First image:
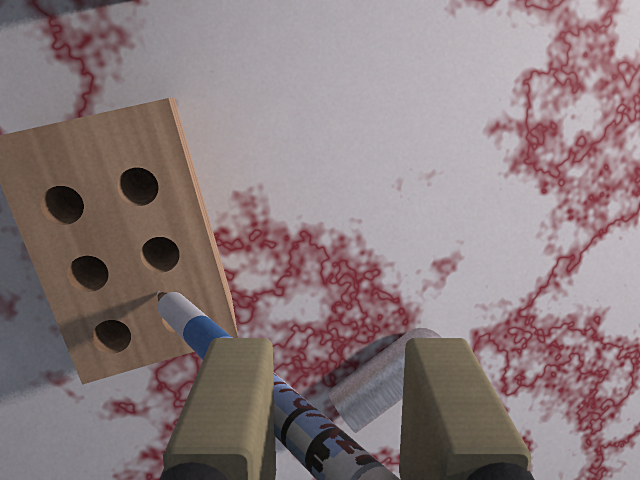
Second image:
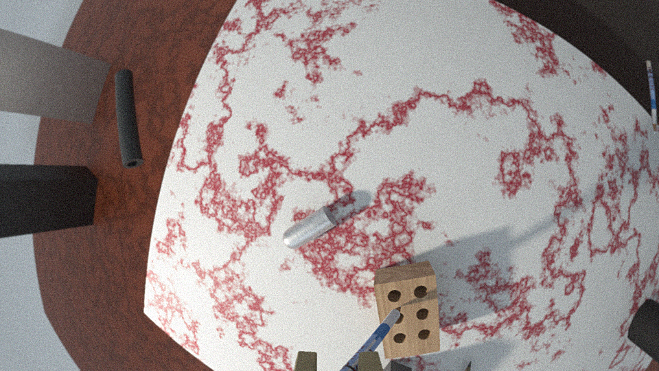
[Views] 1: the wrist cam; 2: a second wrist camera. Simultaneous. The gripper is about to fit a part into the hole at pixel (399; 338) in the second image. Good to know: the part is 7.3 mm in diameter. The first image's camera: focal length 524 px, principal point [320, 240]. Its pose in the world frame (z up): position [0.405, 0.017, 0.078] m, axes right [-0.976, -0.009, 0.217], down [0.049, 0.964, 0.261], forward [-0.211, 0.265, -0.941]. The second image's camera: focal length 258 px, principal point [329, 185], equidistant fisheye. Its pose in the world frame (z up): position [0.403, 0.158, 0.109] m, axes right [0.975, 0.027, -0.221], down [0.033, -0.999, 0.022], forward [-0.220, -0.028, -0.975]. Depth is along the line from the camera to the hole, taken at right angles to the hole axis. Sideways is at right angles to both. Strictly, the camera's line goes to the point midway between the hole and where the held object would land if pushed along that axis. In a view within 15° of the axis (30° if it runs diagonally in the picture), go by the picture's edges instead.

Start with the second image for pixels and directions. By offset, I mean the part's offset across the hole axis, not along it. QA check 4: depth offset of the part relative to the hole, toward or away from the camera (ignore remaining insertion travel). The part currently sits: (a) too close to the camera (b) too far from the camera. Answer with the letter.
a
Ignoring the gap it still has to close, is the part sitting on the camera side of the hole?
Yes
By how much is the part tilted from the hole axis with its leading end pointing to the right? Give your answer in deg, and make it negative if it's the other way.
20
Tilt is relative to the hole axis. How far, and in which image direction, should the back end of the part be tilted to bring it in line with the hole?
20° to the right
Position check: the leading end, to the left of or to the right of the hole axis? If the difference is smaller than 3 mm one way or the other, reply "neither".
neither
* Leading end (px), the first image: [158, 292]
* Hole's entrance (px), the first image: [138, 187]
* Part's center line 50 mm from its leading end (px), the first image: [233, 363]
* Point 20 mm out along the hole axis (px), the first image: [128, 202]
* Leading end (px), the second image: [400, 306]
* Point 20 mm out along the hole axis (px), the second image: [400, 353]
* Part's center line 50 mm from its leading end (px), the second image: [371, 344]
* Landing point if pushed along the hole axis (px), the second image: [400, 305]
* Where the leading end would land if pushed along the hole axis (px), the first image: [158, 292]
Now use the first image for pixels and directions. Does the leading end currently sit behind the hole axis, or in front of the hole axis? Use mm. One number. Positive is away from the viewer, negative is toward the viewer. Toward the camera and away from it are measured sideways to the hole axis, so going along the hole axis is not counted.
25.9
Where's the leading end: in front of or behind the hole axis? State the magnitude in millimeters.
Behind, 25.9 mm
